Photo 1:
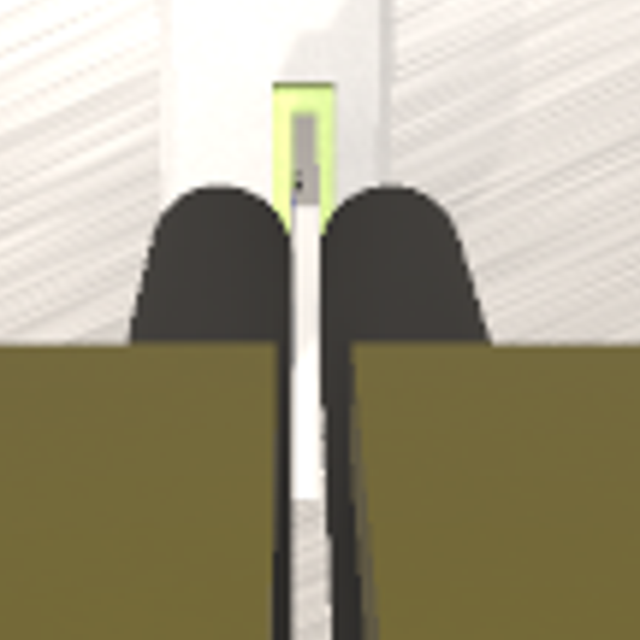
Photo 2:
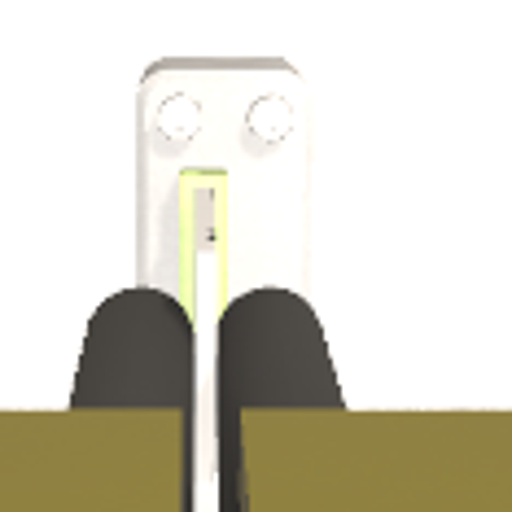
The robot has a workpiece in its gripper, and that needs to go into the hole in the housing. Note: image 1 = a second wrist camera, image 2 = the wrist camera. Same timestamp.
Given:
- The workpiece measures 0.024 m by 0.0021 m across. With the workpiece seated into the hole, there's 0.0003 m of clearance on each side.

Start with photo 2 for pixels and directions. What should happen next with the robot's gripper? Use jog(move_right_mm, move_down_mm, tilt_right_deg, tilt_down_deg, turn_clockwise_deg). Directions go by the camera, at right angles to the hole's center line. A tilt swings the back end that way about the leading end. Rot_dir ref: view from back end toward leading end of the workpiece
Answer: jog(0.0, 0.2, 0, 0, 0)
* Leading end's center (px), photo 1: (303, 239)
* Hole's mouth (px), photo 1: (303, 237)
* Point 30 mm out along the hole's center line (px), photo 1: (305, 345)
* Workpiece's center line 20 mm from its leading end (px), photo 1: (304, 308)
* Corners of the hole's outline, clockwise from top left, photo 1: (289, 107), (318, 107), (316, 361), (288, 361)
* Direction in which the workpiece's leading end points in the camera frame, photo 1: [0.00, -0.32, 0.95]
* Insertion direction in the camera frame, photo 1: [0.00, -0.32, 0.95]
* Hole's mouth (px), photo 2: (203, 289)
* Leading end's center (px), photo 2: (203, 288)
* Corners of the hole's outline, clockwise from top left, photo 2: (192, 187), (214, 188), (213, 387), (191, 387)
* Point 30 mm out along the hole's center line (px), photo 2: (205, 367)
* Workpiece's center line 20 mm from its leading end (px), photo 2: (204, 336)
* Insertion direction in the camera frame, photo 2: [0.00, -0.32, 0.95]
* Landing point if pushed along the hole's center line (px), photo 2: (203, 287)
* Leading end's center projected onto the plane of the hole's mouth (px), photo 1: (303, 239)
